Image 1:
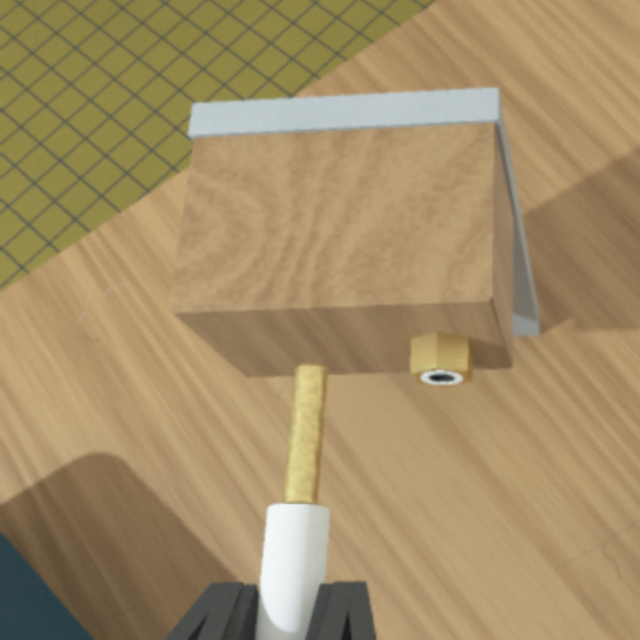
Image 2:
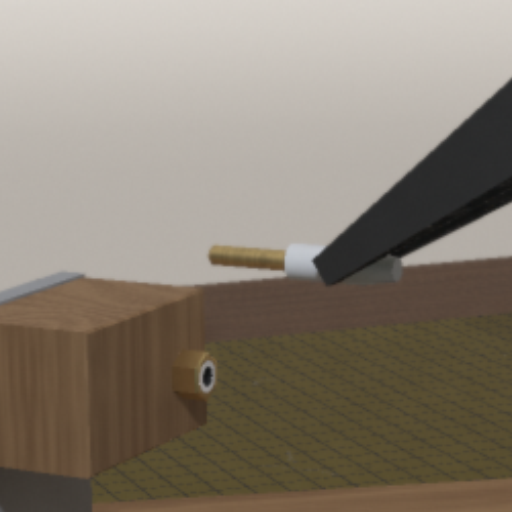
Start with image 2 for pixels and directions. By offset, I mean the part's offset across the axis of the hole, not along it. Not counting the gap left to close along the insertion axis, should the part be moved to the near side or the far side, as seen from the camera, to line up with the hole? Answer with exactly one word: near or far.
far
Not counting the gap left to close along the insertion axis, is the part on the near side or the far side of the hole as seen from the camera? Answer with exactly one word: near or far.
near
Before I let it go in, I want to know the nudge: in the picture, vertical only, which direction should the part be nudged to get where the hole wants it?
Down
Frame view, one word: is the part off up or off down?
up
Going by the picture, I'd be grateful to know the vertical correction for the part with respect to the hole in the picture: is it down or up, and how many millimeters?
Down, 24.5 mm
